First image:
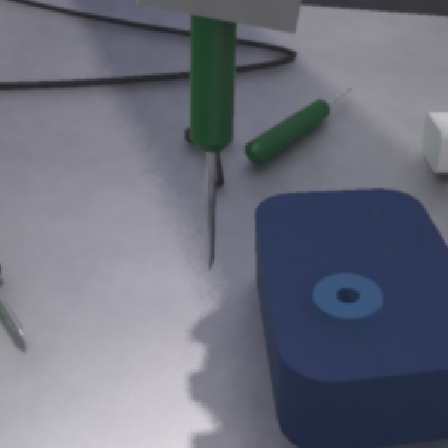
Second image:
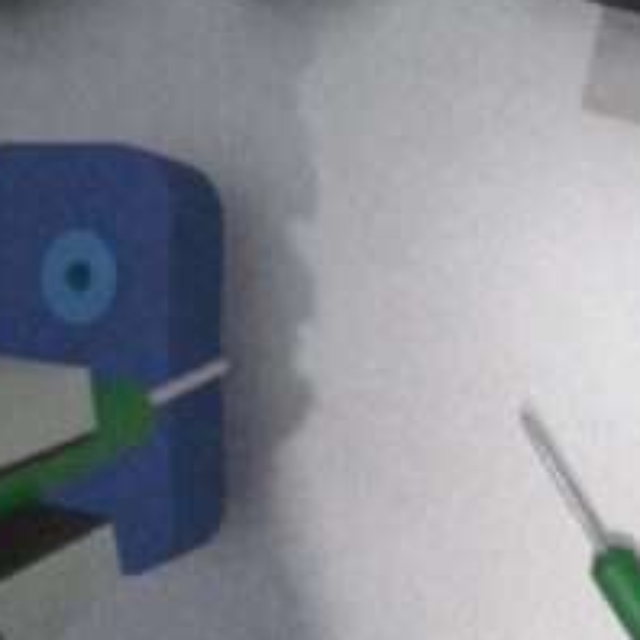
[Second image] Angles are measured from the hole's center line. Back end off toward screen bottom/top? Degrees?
Toward screen bottom, 11°
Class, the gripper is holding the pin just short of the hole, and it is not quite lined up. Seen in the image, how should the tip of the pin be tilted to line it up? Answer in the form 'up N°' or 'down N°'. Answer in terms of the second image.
down 11°
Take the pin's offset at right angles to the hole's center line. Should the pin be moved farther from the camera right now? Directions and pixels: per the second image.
Yes
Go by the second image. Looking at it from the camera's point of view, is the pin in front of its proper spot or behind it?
front
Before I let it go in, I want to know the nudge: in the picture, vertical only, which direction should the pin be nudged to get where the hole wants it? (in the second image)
Up
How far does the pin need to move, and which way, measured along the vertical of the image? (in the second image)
11 mm toward the top
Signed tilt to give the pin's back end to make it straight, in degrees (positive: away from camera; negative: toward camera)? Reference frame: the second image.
-5°
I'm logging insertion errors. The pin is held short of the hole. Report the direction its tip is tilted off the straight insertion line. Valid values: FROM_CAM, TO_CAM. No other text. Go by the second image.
TO_CAM
